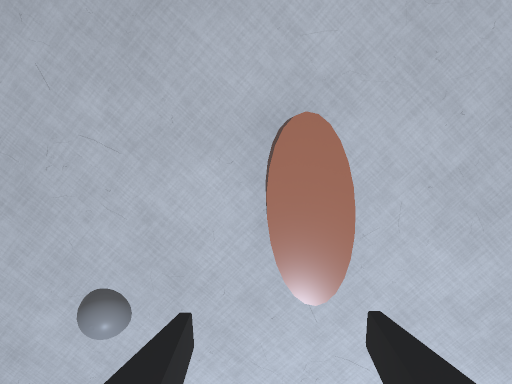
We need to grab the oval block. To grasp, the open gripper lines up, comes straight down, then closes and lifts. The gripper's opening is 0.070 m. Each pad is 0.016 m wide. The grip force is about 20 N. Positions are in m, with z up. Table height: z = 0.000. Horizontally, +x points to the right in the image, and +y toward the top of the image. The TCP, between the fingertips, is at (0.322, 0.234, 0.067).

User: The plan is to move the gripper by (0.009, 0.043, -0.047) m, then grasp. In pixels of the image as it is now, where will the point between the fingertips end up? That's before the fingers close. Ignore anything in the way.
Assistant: (292, 199)

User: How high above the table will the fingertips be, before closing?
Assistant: 0.020 m

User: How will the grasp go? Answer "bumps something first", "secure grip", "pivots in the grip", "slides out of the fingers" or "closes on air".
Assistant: secure grip

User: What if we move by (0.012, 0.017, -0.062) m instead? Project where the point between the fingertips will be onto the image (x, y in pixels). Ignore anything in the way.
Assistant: (293, 236)

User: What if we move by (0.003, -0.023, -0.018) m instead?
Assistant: (282, 346)

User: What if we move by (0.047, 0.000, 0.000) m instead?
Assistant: (397, 330)
